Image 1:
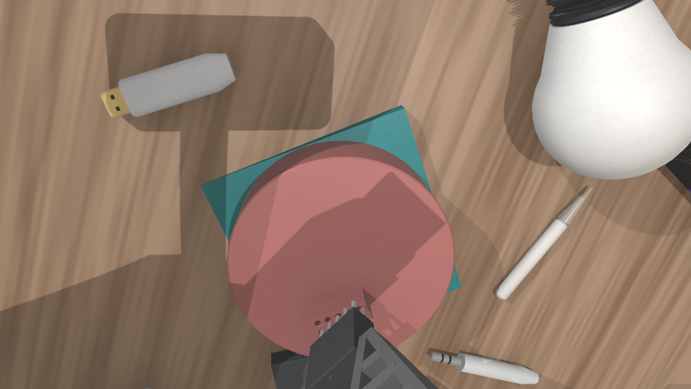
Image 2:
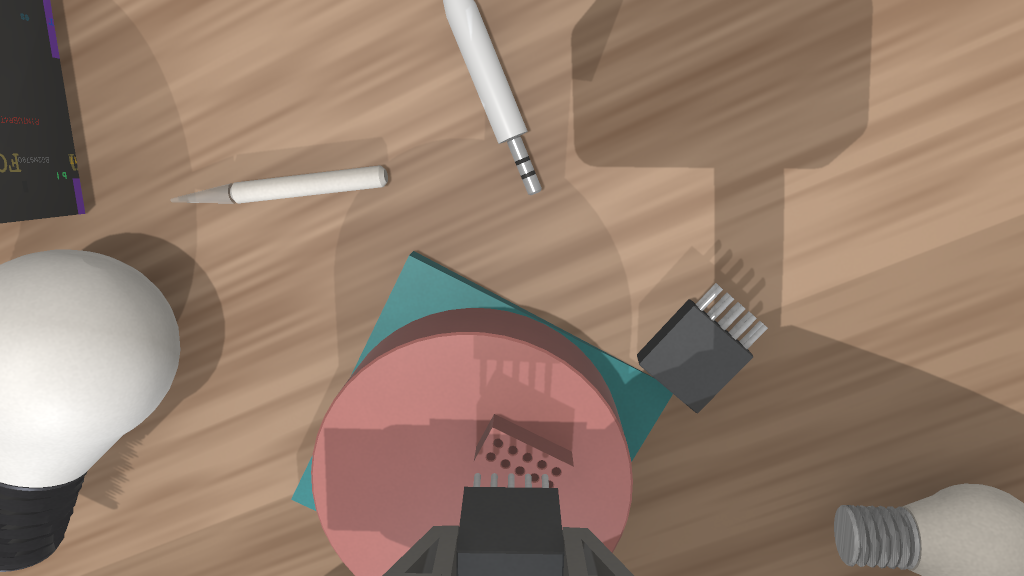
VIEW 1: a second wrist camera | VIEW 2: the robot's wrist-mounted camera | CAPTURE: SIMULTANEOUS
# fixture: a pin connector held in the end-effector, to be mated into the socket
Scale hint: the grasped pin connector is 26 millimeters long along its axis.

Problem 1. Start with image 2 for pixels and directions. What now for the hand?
Tilt the pin connector's rear end 5° to the near side, pivoting on its tip. Twist it 26° clockwise, as seen from its rear end. Shift the pin connector 2.5 mm right and 2.2 mm to the near side. Then slide it straight in.
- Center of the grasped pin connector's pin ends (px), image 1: [342, 320]
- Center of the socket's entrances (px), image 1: [340, 320]
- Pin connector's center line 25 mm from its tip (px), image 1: [340, 375]
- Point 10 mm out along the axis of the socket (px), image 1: [342, 340]
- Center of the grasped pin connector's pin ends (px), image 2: [511, 483]
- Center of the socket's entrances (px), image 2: [523, 464]
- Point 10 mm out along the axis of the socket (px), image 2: [523, 488]
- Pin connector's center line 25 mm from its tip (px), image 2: [510, 566]
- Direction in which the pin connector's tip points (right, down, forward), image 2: [0.01, -0.31, 0.95]
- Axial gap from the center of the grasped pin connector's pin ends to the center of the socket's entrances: 4.5 mm
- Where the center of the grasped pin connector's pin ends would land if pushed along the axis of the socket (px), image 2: [511, 473]
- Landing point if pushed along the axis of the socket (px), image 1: [341, 312]
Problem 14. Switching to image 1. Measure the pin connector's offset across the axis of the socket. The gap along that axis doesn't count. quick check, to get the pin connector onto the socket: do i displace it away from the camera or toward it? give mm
away from the camera, 3.3 mm
